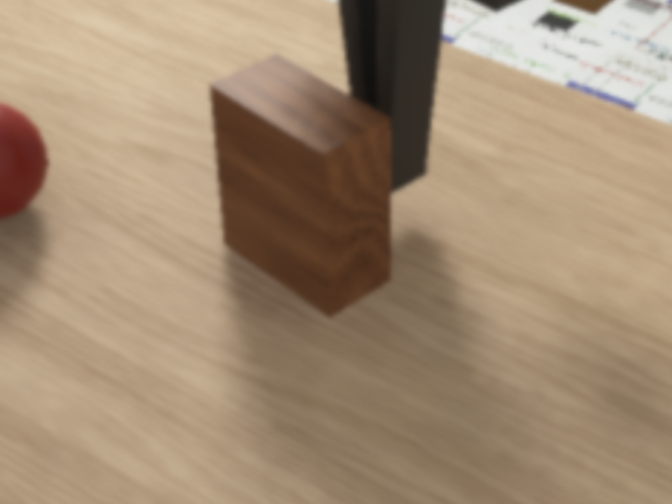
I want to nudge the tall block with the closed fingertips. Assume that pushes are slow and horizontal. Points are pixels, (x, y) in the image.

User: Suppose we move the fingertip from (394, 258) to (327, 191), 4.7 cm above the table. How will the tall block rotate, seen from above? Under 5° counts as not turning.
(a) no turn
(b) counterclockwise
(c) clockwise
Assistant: a
